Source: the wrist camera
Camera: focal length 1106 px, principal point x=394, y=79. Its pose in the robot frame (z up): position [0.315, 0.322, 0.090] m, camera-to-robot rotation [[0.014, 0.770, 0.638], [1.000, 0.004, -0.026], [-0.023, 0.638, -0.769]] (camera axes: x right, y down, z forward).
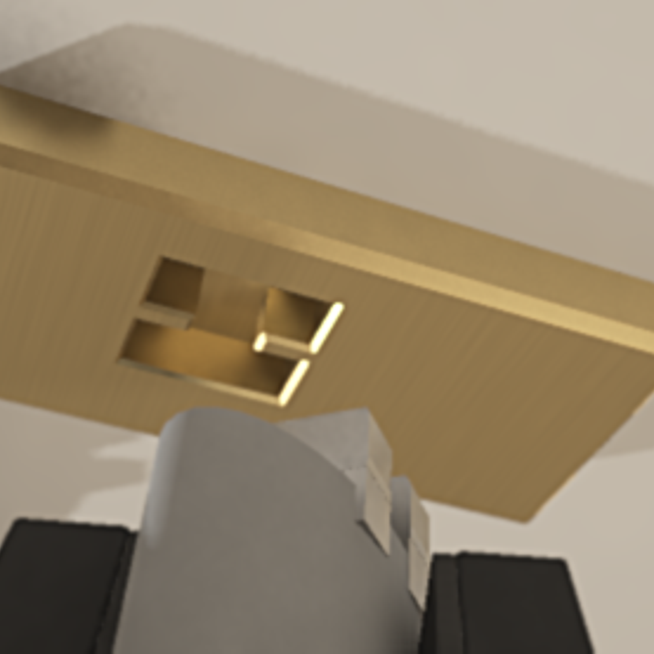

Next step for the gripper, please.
Roll the held fitting 40° clockwise, as seen from its rear end. Shift the held fitting 10.4 mm to the left and 15.1 mm further from the camera. Then push it straight in.
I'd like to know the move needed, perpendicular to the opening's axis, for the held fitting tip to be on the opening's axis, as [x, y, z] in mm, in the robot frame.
[13.2, -12.8, 0.0]
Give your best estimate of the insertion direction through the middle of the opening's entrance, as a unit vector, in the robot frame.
[0.00, 0.00, -1.00]
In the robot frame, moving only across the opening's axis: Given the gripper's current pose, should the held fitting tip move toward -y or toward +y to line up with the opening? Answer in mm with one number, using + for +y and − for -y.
-12.8
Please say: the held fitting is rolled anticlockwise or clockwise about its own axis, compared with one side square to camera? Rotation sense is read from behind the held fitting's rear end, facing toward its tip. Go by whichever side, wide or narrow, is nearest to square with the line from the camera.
anticlockwise
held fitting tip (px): x=309, y=473
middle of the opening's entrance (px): x=224, y=335
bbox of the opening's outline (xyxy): [124, 260, 329, 401]
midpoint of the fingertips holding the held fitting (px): x=287, y=605
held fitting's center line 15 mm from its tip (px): x=293, y=642
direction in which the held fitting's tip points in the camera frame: [0.02, -0.64, 0.77]
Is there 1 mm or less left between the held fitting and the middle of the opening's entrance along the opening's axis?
no
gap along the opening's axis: 25.4 mm
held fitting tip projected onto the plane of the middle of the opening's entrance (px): x=328, y=261
